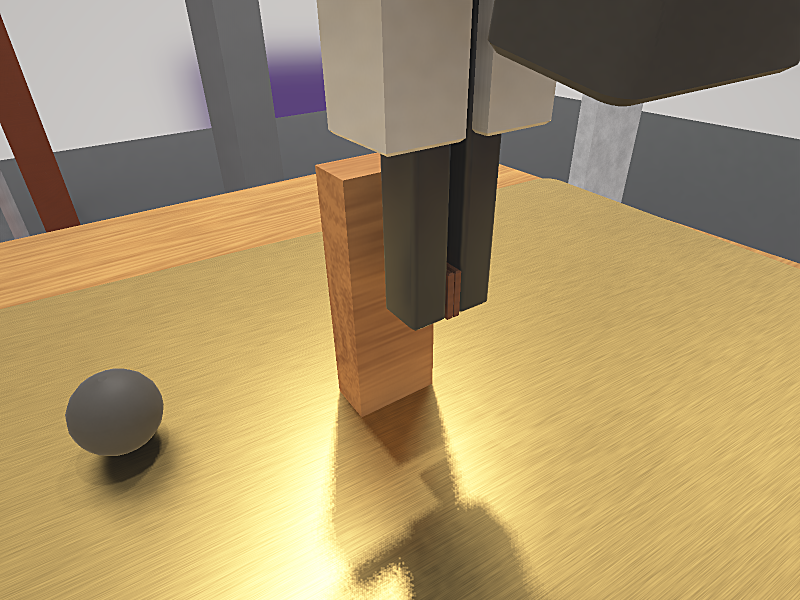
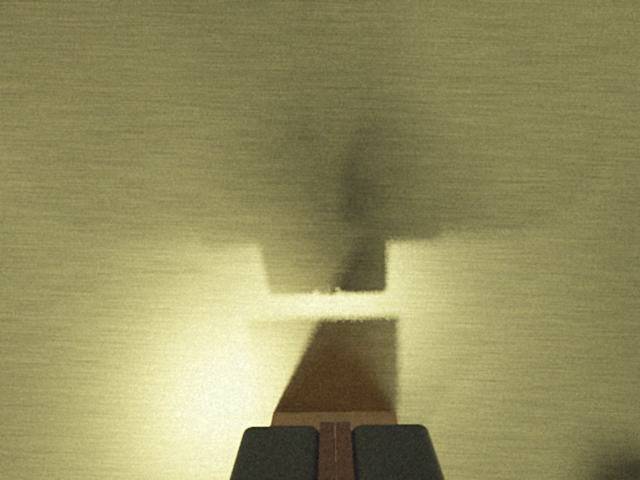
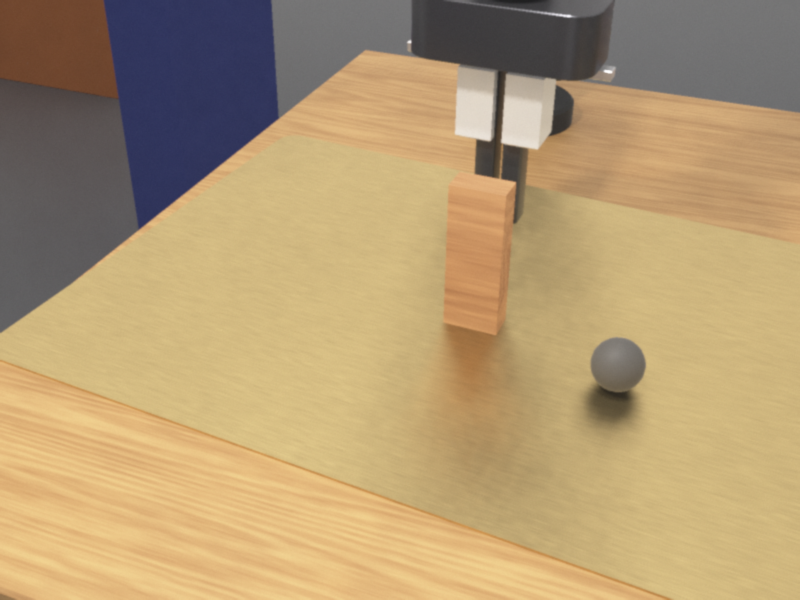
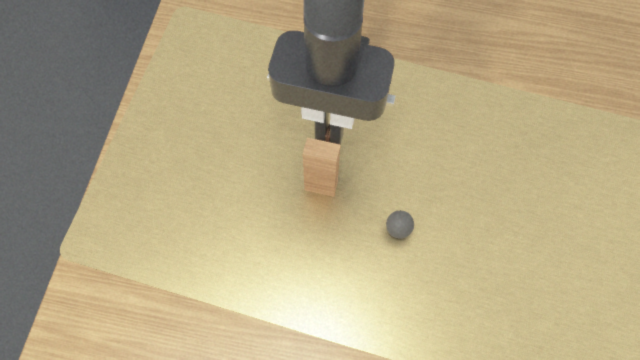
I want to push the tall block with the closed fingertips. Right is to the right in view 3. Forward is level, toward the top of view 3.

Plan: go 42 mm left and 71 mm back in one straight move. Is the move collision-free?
No
